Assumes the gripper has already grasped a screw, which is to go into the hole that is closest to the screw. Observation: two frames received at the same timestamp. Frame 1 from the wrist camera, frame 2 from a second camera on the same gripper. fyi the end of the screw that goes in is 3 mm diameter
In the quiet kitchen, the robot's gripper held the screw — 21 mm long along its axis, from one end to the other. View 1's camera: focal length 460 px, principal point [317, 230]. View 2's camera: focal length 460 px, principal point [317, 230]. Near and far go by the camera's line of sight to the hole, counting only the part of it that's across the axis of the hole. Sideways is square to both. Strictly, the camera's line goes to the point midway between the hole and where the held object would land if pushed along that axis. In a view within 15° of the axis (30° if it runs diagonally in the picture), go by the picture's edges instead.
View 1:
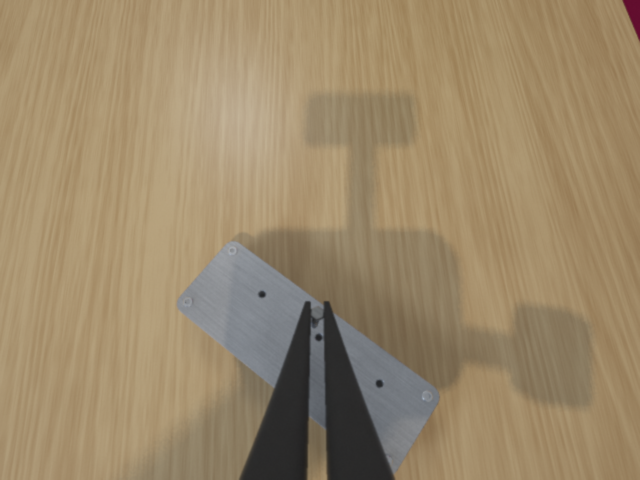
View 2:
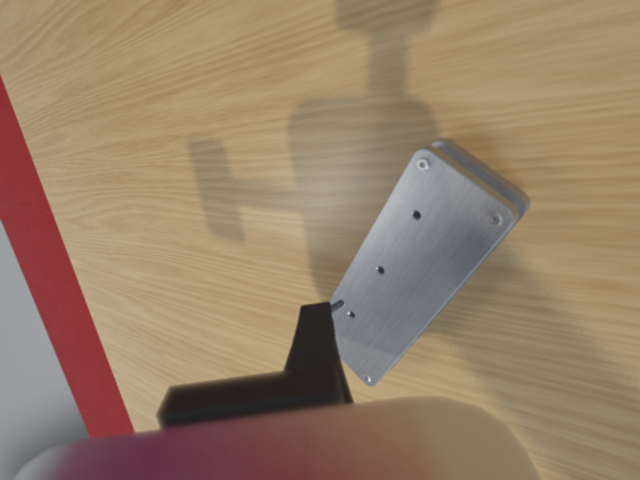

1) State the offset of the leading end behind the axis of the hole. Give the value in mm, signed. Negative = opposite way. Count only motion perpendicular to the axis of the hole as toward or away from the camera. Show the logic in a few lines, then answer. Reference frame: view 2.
Leading end at [342, 302], hole at [380, 270]
Gap along the axis ≈ 27.2 mm
Pushed straight in, it lands at [380, 274]
Its miss has a component of 2.7 px away from the viewer
Scale that way ≈ 1.7 px/mm
Offset = 2.7 / 1.7 = 1.6 mm
So: 1.6
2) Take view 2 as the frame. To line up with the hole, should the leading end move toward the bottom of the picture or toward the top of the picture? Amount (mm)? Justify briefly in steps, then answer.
Leading end at [342, 302], hole at [380, 270]
Gap along the axis ≈ 27.2 mm
Pushed straight in, it lands at [380, 274]
Its miss has a component of 3.3 px toward the bottom of the picture
Scale that way ≈ 2.35 px/mm
Offset = 3.3 / 2.35 = 1.4 mm
So: up, 1.4 mm
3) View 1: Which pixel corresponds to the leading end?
[313, 325]
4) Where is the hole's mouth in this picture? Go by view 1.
[318, 337]
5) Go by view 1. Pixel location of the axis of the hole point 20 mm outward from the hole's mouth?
[319, 329]
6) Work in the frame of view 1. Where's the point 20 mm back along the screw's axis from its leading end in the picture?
[317, 313]
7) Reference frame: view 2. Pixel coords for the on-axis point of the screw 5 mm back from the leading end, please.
[333, 307]
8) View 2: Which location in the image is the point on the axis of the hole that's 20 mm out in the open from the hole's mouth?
[353, 290]
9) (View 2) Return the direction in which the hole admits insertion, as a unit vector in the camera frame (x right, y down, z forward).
[0.64, -0.34, 0.69]
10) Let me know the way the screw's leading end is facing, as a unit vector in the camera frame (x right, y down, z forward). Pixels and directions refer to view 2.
[0.67, -0.27, 0.69]
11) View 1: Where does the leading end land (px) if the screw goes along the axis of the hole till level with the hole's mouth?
[314, 336]
